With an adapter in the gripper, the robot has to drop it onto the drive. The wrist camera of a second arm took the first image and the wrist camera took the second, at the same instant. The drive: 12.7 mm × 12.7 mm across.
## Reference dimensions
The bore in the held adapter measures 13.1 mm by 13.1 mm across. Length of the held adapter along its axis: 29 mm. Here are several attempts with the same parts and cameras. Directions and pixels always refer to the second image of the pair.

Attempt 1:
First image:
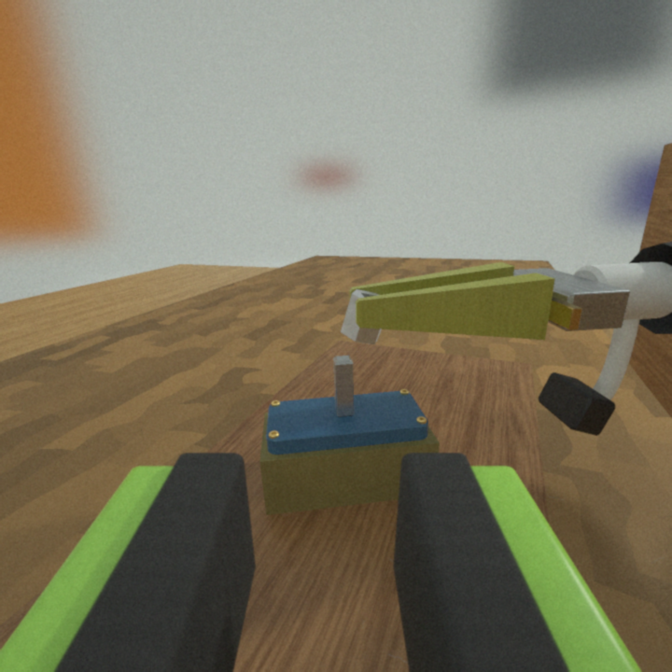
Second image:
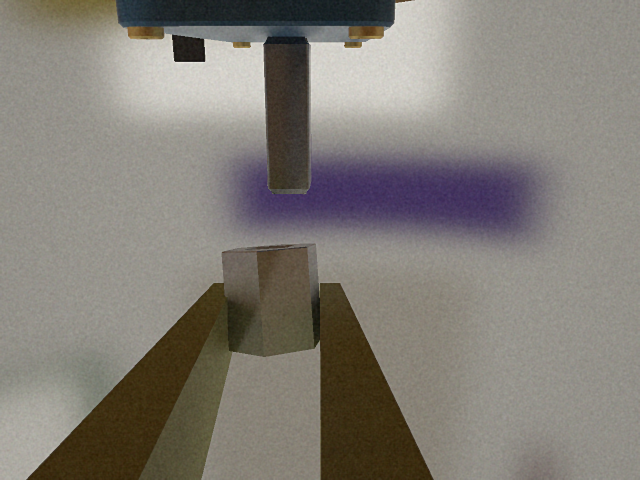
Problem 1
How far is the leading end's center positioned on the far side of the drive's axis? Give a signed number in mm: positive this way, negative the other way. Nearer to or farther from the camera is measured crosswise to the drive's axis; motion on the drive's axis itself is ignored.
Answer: -12.4

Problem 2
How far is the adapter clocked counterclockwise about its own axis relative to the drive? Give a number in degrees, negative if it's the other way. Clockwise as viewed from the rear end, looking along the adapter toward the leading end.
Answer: 7

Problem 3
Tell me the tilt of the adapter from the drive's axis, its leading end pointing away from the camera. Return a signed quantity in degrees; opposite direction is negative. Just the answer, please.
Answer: 17
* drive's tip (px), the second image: (290, 190)

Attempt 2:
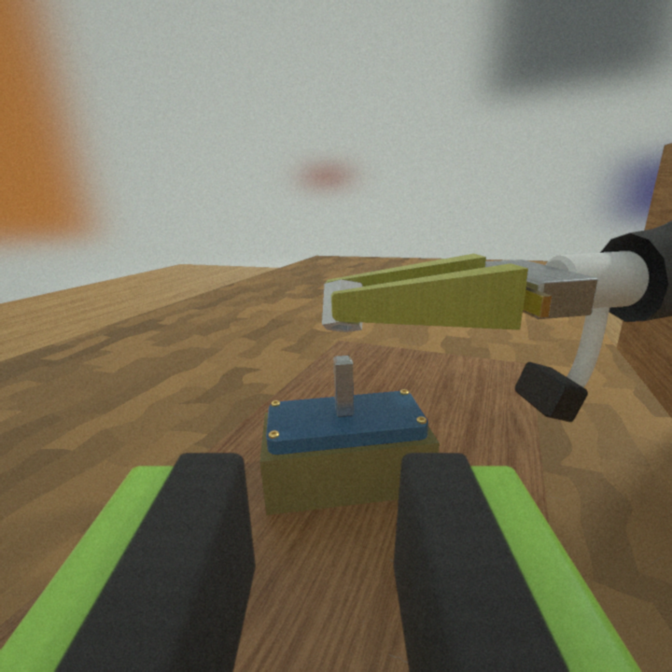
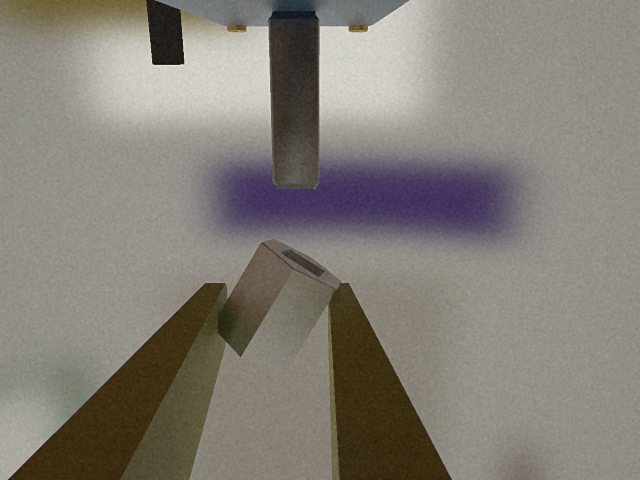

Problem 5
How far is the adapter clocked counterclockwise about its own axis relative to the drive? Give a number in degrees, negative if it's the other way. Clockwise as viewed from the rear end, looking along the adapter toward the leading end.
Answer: 12

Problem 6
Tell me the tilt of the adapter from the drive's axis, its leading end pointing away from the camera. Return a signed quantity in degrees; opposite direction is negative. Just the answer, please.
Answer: 8
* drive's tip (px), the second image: (297, 185)

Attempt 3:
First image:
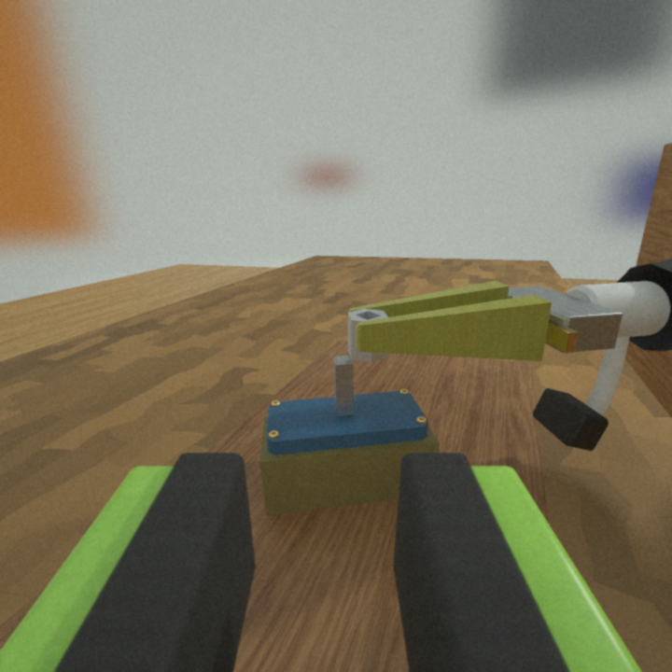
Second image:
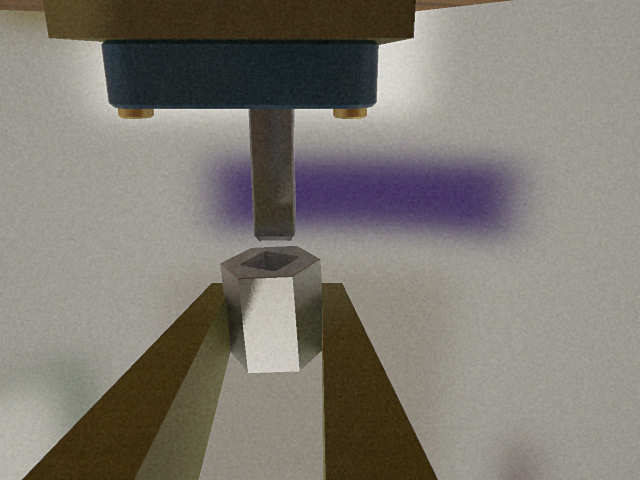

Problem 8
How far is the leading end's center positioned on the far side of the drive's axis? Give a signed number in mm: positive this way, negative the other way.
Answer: -17.2

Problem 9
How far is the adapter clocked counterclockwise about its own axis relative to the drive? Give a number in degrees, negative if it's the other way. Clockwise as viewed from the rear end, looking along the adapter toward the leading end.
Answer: 31

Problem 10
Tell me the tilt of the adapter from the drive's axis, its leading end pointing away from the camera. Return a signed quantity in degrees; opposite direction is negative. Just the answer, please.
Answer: 1
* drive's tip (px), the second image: (275, 236)

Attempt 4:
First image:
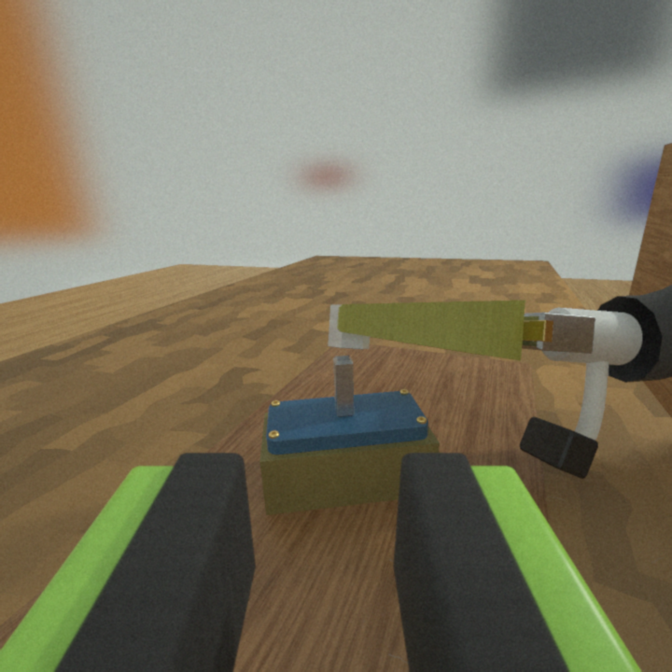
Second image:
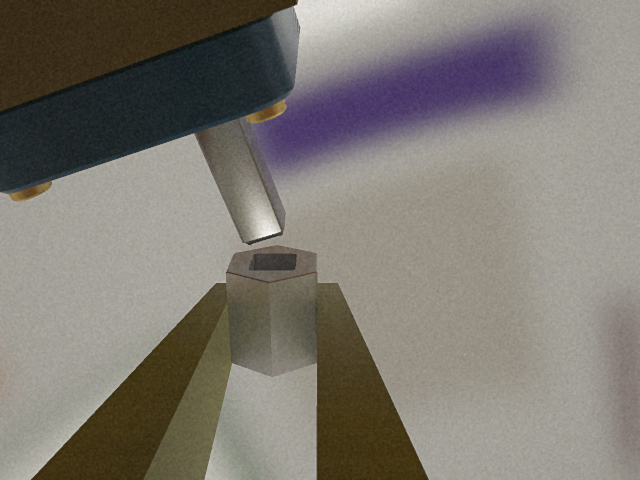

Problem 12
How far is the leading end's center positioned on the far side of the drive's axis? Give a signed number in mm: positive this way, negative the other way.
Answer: -4.0

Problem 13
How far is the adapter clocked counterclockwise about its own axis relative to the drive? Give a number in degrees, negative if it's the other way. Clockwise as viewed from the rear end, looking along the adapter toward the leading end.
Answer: 0

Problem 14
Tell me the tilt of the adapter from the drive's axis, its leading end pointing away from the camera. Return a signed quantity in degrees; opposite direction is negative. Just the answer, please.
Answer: 4
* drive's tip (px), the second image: (266, 232)
